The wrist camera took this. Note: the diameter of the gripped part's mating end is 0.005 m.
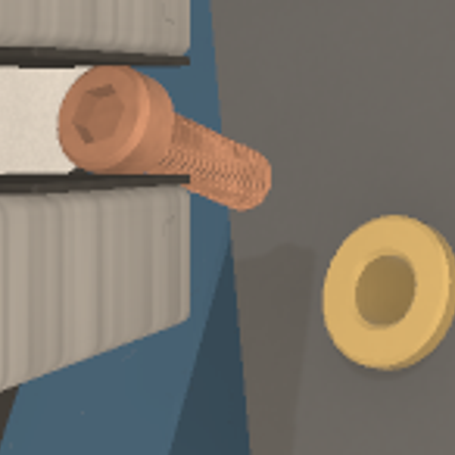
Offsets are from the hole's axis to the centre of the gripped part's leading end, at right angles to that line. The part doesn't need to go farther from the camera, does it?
No, it doesn't.
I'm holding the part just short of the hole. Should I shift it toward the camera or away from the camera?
I should shift it toward the camera.
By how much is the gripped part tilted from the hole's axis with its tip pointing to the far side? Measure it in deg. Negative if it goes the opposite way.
8
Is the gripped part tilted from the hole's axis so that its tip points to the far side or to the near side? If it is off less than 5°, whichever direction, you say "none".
far side
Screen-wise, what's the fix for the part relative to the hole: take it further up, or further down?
Take it further down on the screen.
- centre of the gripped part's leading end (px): [246, 181]
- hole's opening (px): [381, 289]
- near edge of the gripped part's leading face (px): [270, 189]
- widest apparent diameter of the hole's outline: 73 px
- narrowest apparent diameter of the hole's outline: 58 px
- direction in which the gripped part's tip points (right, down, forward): [0.44, 0.26, 0.86]
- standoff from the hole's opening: 6.7 mm
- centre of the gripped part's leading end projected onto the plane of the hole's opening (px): [297, 201]
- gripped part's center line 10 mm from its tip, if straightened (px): [162, 147]
